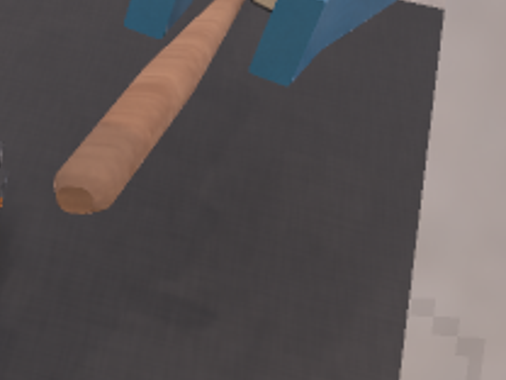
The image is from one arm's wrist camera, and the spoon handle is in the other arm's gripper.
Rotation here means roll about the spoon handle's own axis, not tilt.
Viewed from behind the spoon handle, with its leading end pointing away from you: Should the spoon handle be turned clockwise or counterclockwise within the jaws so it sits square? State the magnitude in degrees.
counterclockwise, 18 degrees
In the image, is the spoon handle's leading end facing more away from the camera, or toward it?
toward
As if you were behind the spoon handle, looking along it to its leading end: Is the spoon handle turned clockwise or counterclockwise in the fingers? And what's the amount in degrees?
clockwise, 18 degrees
